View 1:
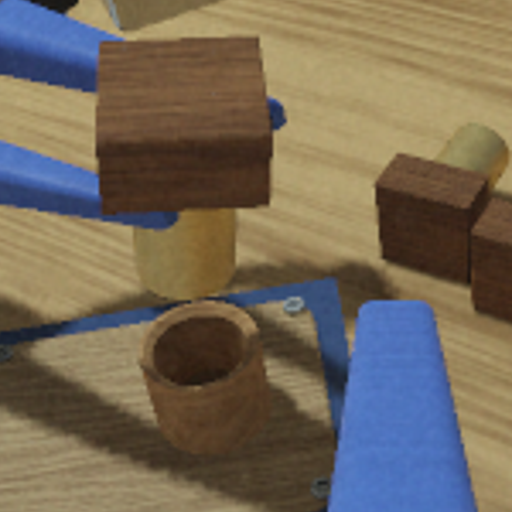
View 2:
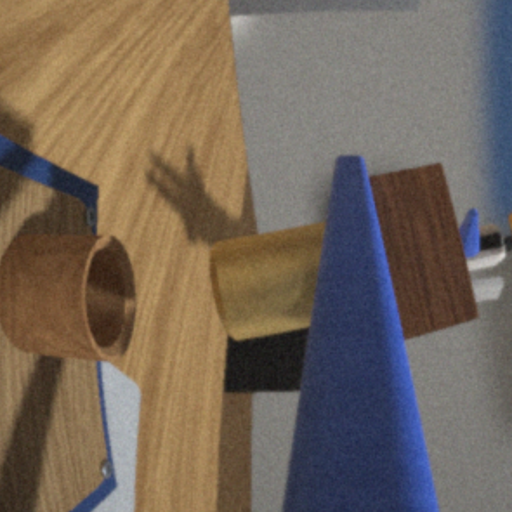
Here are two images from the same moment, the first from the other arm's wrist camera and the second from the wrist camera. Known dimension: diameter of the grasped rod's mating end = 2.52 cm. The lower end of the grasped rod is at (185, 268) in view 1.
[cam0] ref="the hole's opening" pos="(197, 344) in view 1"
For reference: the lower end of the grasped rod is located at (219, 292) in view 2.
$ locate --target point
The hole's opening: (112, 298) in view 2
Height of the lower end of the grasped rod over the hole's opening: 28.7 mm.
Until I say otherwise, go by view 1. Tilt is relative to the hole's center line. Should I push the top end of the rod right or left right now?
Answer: Left
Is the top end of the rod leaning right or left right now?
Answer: Right
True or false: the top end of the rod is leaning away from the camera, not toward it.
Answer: False
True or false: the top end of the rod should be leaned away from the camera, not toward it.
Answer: True
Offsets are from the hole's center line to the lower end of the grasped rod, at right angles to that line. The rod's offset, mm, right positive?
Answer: 2 mm
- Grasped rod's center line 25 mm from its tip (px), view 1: (183, 194)
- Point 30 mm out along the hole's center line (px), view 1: (177, 261)
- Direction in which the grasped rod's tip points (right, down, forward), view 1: [-0.09, 0.68, 0.73]
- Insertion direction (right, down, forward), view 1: [0.07, 0.71, 0.70]
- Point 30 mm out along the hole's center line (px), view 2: (223, 299)
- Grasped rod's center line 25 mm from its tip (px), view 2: (317, 273)
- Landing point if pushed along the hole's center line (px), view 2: (114, 291)
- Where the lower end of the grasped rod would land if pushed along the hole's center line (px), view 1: (205, 347)
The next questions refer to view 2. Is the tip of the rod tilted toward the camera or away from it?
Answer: toward
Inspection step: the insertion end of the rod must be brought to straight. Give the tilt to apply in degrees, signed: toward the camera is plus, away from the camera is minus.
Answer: -3.9°
